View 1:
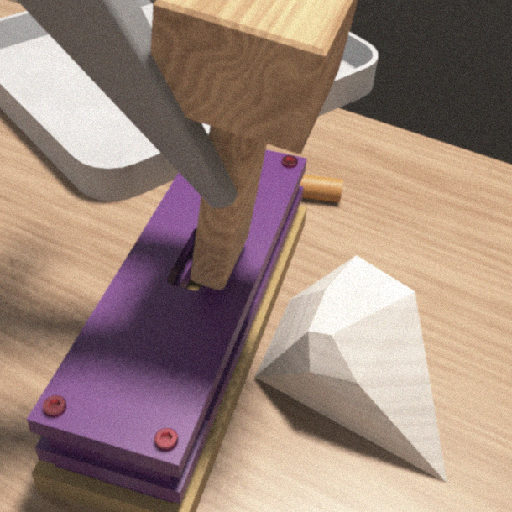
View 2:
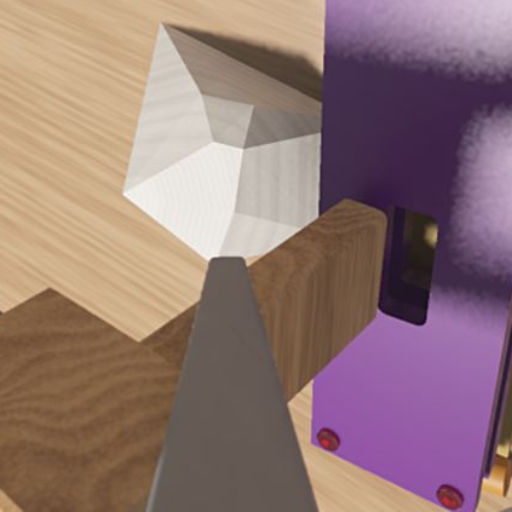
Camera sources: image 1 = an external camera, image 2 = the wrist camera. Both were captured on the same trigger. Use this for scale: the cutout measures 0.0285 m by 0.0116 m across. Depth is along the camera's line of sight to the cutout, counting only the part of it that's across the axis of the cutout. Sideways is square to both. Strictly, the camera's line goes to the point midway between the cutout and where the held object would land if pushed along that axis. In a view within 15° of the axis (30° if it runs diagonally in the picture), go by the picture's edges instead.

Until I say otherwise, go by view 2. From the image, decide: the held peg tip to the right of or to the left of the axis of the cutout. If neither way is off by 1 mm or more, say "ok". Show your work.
Tip at [361, 258], cutout at [405, 267]
Gap along the axis ≈ 4.3 mm
Pushed straight in, it lands at [369, 249]
Its miss has a component of 39.5 px left
Scale that way ≈ 4.76 px/mm
Offset = 39.5 / 4.76 = 8.3 mm
Answer: left
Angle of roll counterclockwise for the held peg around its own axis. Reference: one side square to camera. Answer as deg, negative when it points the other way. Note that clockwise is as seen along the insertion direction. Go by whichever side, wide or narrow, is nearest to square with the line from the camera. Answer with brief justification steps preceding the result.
Across its tip, its midline runs from [343, 251] to [379, 266]
Square to the camera, that would run from [347, 243] to [375, 275]
So it's rolled about 35° counterclockwise
Answer: 35
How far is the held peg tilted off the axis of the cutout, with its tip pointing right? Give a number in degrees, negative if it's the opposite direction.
6
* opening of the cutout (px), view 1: [197, 257]
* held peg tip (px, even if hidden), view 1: [220, 257]
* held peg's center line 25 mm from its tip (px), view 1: [229, 201]
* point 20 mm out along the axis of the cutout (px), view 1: [196, 211]
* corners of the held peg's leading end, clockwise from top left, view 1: [220, 227], [245, 235], [219, 290], [192, 280]
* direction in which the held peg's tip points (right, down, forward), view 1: [-0.14, 0.68, 0.72]
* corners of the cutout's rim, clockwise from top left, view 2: [384, 202], [438, 217], [425, 329], [376, 311]
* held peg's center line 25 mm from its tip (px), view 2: [294, 314]
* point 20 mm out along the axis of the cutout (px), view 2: [367, 318]
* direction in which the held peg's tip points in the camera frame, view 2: [0.65, -0.32, 0.69]
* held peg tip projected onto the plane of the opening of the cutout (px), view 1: [220, 266]
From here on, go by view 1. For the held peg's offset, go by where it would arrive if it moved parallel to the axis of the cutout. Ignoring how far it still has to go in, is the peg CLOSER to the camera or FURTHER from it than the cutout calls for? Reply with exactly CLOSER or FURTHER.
CLOSER
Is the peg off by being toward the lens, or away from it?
Toward the lens, 4.3 mm.
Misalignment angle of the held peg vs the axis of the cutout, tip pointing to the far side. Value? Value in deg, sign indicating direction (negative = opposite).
3
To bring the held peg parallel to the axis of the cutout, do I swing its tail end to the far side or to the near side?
far side
